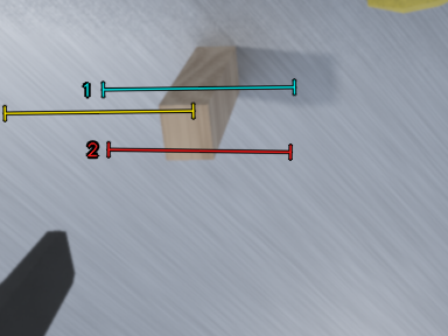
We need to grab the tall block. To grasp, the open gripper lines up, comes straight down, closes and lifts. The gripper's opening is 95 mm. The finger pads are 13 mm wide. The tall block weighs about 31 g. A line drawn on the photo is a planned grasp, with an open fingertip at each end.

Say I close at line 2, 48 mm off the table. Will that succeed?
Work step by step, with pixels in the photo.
Open fingertips: [108, 149] and [290, 152]
Way in: clear.
Between the pads: nothing. They close 6 mm to the side of it.
Answer: No.
